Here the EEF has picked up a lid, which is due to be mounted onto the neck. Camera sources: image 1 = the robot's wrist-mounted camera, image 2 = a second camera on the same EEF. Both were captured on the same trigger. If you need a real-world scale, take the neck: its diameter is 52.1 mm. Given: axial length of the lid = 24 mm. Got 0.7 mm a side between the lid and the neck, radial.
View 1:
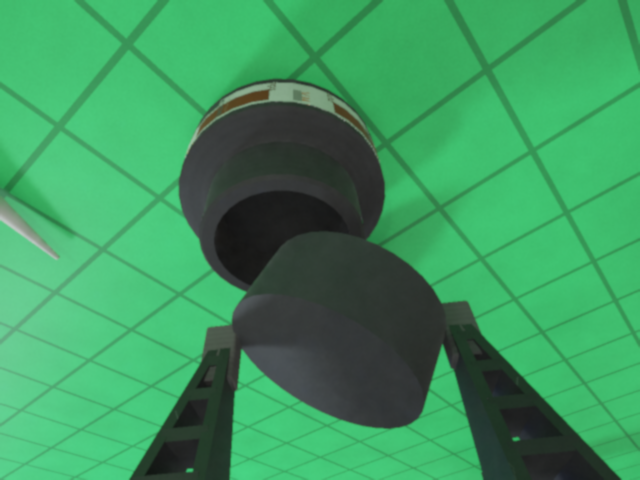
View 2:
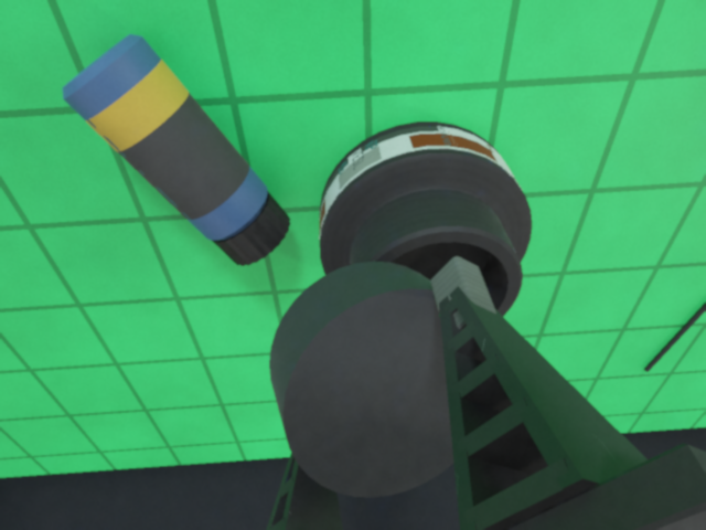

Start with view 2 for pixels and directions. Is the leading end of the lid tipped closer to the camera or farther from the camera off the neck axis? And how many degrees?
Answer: 22 deg farther
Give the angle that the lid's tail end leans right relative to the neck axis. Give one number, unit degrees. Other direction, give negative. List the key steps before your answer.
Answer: Leading end at [366, 354]
20 mm back along its center line: [392, 389]
If it were straight, that would be at [372, 416]
The difference has a component of 25.0 px right
At about 3.85 px/mm, that's 25.0 / 3.85 = 6.5 mm
Its tail end leans asin(6.5 / 20) = 19° that way, so its leading end points left
=> 19
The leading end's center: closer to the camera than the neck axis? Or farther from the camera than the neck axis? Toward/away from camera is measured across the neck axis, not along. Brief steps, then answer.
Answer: View 2: leading end at [366, 354], neck at [438, 296]
View 1: leading end at [353, 302], neck at [283, 246]
Let g be the gap along the axis, d the offset away from view 2's camera, and s the offset to the right in view 2
s ≈ -24.3 mm
In view 2 it looks 11.3 mm out along the axis: 0.73 g + 0.68 d + 0.08 s = 11.3
In view 1 it looks 17.2 mm out along the axis: 0.67 g - 0.59 d - 0.45 s = 17.2
Solving: g = 13.6 mm, d = 4.9 mm
=> farther
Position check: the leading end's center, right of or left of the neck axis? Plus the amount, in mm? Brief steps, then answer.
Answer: Leading end at [366, 354], neck at [438, 296]
Gap along the axis ≈ 13.6 mm
Pushed straight on, it lands at [363, 319]
Its miss has a component of 77.9 px left
Scale that way ≈ 3.21 px/mm
Offset = 77.9 / 3.21 = 24.3 mm
=> 24.3 mm left
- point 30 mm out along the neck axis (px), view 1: [281, 323]
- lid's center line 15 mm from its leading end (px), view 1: [334, 340]
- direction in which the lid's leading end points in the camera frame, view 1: [0.43, -0.63, 0.65]
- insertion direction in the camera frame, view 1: [-0.05, -0.66, 0.75]
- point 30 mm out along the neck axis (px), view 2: [460, 379]
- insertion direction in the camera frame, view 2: [-0.05, -0.66, 0.75]
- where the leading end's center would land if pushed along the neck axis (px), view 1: [348, 271]
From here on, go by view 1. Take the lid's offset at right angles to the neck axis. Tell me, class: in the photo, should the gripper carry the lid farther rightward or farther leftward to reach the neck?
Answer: It should carry it farther leftward.
